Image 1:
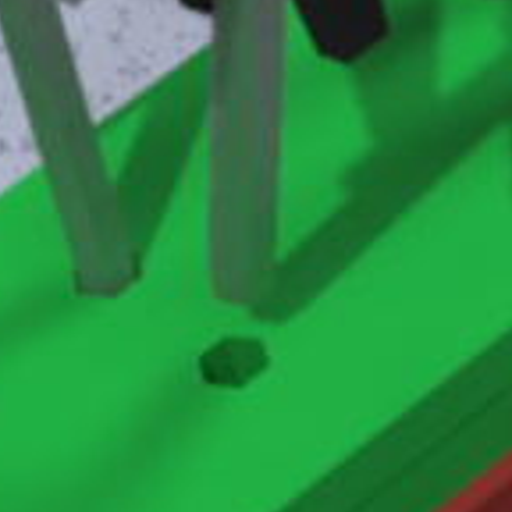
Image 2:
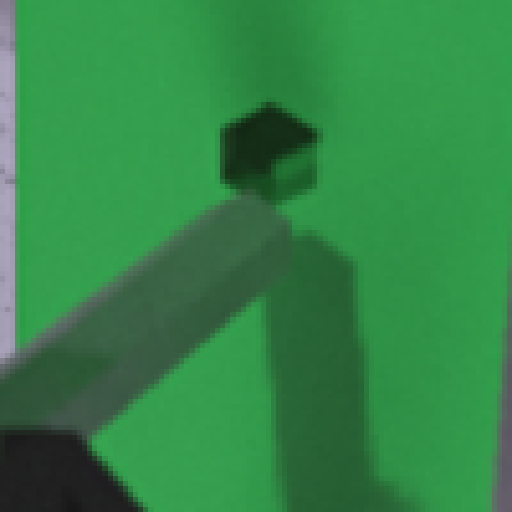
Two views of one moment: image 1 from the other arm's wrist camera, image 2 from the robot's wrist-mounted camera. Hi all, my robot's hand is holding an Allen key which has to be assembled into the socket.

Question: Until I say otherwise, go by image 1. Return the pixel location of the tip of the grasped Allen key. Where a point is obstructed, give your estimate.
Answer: [240, 282]
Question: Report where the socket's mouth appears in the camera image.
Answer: [233, 361]
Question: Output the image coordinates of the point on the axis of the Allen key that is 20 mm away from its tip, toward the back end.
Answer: [244, 146]
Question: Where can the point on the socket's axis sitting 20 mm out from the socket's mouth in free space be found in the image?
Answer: [190, 204]
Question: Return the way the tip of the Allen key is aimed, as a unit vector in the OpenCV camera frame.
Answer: [0.08, 0.60, 0.80]
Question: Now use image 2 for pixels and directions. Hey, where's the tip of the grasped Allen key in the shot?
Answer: [251, 237]
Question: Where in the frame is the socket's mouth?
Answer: [269, 156]
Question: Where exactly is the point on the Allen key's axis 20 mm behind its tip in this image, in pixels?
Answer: [111, 348]
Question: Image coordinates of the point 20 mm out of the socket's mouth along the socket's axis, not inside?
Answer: [227, 252]
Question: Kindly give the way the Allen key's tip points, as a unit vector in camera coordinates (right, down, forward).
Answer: [0.48, -0.39, 0.79]
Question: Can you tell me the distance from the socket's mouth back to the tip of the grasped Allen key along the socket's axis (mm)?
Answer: 8.0
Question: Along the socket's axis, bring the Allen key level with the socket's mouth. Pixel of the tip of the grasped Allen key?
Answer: [266, 200]
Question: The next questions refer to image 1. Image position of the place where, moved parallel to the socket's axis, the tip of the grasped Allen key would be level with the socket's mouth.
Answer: [257, 343]
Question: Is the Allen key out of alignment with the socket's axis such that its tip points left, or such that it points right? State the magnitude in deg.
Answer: 10 deg left
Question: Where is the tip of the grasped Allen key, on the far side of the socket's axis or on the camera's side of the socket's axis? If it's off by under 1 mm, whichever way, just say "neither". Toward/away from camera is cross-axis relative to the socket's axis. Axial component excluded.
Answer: Far side
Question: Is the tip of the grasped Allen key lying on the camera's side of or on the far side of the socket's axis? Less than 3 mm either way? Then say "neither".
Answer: neither
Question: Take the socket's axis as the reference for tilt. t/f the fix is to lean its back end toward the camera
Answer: false
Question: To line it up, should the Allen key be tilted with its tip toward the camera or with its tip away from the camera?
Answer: Tilt it 12° with its tip toward the camera.
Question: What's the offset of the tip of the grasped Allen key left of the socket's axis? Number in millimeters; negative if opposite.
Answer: -2.5
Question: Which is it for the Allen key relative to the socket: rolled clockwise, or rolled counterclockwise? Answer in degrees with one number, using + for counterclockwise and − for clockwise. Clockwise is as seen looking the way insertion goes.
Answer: 0
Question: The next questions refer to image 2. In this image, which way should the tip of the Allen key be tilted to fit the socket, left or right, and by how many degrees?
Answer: Left, 14 degrees
